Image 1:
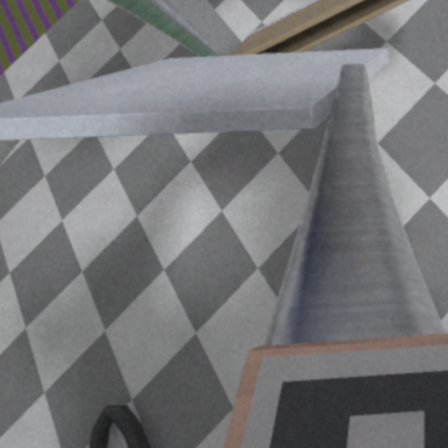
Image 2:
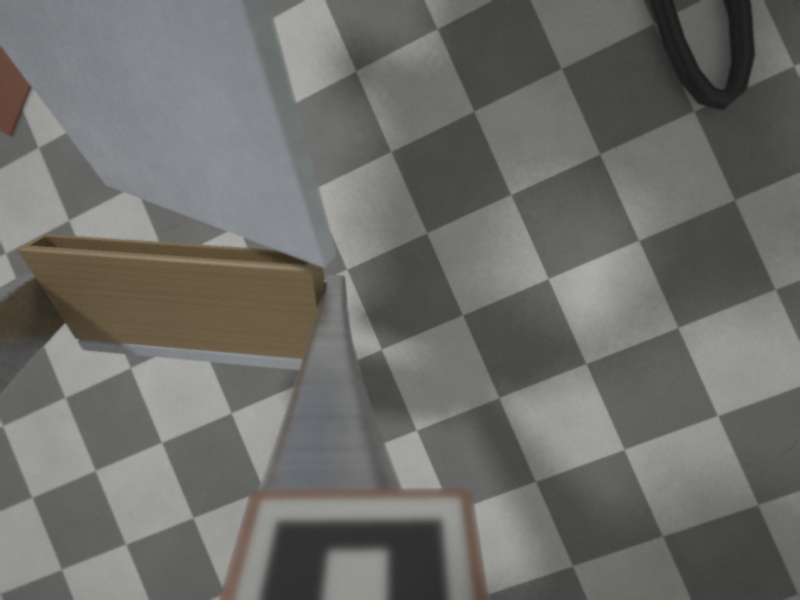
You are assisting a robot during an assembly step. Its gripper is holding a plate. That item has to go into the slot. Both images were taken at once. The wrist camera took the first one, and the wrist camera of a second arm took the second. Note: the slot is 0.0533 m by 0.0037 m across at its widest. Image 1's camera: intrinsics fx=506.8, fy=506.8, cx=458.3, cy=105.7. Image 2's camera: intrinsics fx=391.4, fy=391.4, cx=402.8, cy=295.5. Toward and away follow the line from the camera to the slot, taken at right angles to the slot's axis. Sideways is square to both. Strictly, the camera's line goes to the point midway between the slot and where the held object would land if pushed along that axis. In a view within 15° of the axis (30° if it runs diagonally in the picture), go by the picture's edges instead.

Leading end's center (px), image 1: [278, 59]
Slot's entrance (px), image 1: [318, 31]
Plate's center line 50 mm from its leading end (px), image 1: [139, 116]
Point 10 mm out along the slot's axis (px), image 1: [307, 46]
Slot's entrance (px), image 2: [169, 250]
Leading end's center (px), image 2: [207, 216]
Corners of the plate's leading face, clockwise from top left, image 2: [106, 186], [120, 177], [336, 255], [325, 269]
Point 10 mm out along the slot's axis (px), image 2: [149, 199]
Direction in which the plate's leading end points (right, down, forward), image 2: [0.06, 0.64, 0.77]
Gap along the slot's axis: 0.0072 m
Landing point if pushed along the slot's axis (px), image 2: [218, 252]
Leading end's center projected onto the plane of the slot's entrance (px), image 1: [286, 48]
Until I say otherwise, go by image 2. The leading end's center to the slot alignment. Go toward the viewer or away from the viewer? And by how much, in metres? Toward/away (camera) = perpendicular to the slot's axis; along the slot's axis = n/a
Away, 0.0054 m
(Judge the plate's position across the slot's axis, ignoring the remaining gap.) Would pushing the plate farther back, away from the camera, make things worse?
No
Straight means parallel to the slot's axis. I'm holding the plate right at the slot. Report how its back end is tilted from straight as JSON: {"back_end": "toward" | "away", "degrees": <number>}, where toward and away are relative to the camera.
{"back_end": "toward", "degrees": 10}
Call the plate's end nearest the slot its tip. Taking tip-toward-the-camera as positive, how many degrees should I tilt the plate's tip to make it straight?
10 degrees
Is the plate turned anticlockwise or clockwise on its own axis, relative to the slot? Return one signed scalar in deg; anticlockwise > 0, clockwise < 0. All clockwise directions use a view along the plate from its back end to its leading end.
-23
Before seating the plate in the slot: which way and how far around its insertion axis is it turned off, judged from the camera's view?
clockwise 23°
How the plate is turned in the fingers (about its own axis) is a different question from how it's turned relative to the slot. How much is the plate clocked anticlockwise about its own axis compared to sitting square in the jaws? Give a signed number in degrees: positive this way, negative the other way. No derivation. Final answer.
1
